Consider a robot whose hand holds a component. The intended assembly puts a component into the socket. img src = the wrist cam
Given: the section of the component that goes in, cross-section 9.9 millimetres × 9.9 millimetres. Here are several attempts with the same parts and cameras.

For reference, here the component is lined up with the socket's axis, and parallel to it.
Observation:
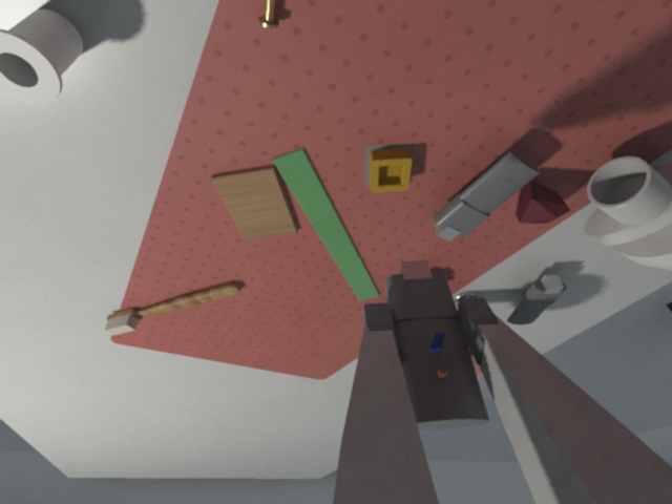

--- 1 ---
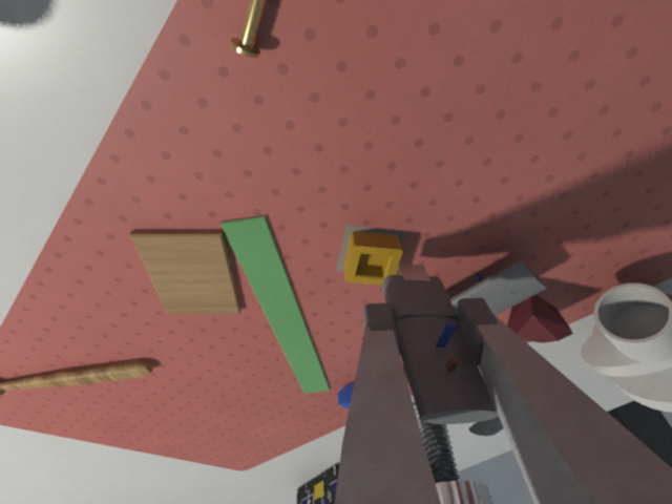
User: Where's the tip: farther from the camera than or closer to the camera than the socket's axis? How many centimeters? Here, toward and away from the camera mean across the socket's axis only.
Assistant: farther, 0.51 cm

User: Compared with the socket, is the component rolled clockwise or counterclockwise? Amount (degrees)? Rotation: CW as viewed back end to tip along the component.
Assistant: counterclockwise, 1°

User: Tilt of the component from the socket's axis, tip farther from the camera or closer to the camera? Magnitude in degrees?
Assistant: 0°
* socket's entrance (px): (373, 266)

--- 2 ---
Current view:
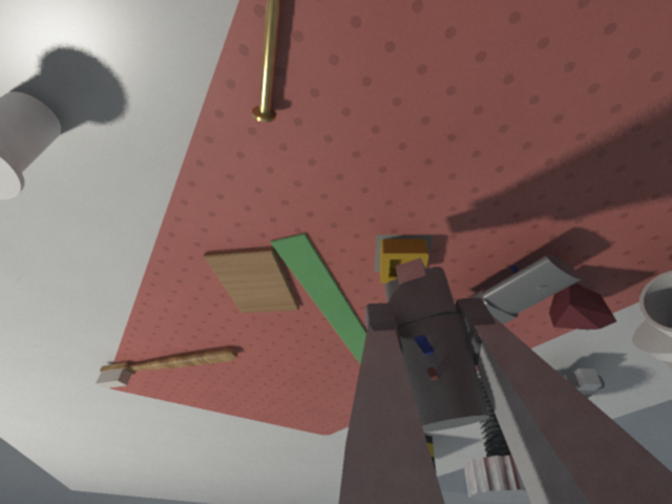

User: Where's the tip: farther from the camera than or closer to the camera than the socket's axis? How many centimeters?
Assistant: closer, 1.29 cm

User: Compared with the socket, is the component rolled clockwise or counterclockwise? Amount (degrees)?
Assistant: counterclockwise, 24°

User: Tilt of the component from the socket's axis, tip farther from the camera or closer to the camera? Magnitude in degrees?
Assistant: closer, 3°
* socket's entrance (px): (403, 269)

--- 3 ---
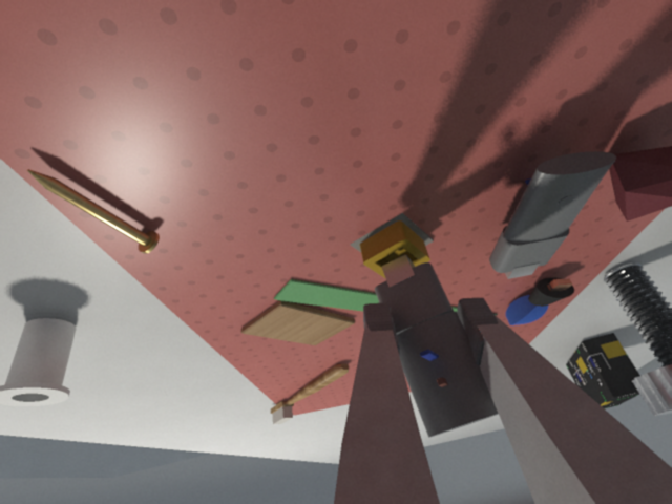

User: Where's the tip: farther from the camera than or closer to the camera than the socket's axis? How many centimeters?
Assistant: farther, 0.05 cm

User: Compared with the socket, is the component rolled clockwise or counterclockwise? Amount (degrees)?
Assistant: clockwise, 10°

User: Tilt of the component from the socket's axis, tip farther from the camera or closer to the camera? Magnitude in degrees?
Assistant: closer, 6°
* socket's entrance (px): (397, 261)

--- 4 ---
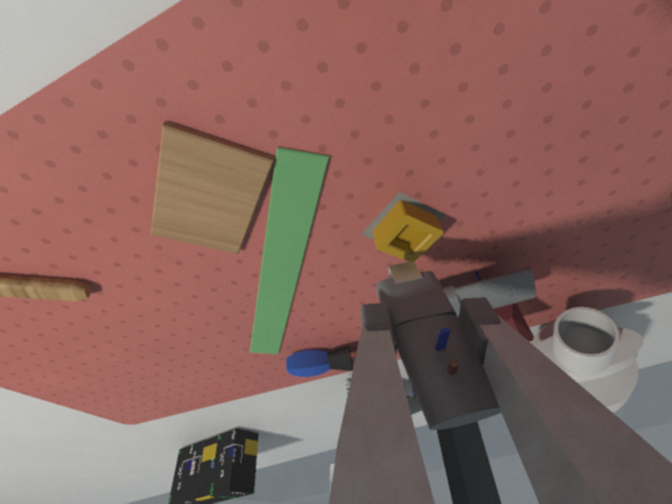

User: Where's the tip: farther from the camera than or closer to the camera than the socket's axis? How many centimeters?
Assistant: farther, 0.70 cm

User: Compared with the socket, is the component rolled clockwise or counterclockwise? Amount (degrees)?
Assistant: counterclockwise, 34°
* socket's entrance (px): (409, 240)

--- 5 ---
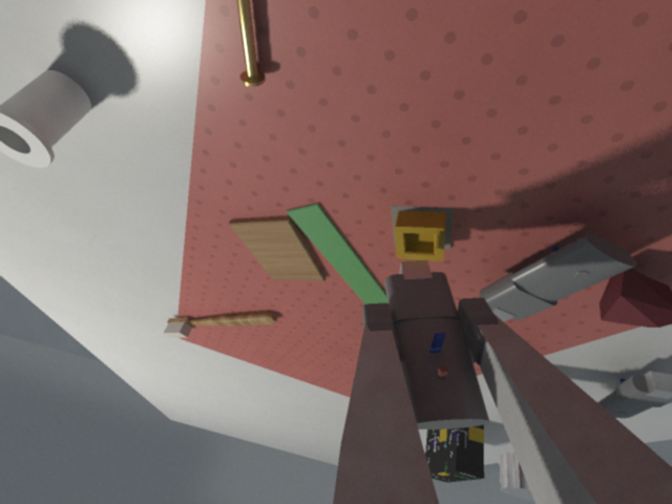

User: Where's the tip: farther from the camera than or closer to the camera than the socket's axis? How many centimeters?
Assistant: farther, 0.11 cm

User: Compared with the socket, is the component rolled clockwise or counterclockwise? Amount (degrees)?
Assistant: clockwise, 8°

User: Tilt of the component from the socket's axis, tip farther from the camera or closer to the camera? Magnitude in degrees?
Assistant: farther, 3°
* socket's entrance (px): (419, 244)

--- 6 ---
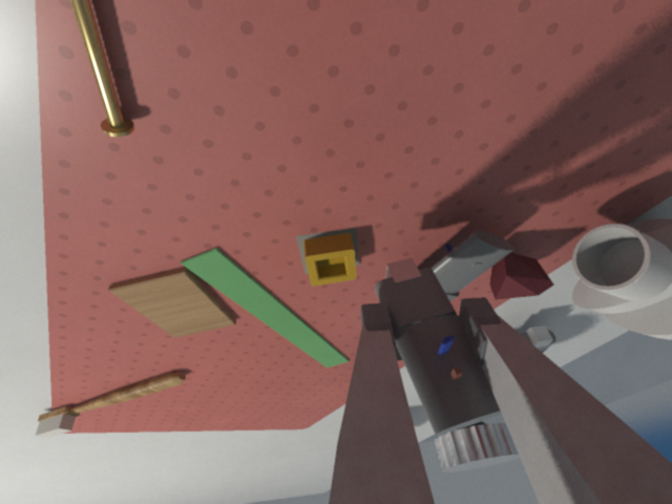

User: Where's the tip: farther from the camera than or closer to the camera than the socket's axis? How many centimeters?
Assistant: closer, 0.11 cm

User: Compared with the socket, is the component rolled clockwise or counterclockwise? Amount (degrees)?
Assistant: clockwise, 2°

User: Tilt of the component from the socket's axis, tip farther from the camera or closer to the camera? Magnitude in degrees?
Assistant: closer, 4°
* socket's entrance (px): (331, 268)

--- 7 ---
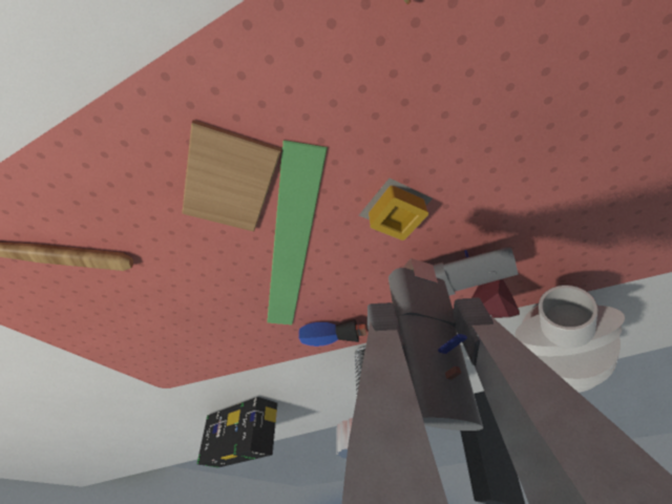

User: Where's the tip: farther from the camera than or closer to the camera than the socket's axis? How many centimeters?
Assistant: closer, 0.12 cm

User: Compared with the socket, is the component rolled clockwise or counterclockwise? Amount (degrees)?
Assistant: counterclockwise, 3°

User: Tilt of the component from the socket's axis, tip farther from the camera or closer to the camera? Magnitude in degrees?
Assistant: 0°
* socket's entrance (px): (399, 220)
